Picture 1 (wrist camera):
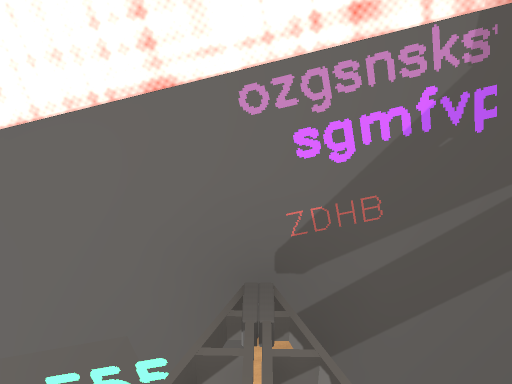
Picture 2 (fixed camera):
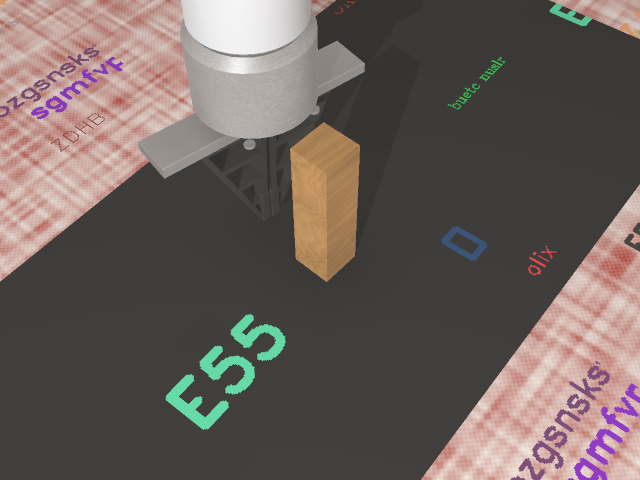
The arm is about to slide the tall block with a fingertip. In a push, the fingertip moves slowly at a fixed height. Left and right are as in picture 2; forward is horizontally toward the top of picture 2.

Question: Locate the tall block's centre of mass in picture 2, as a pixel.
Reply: (325, 206)
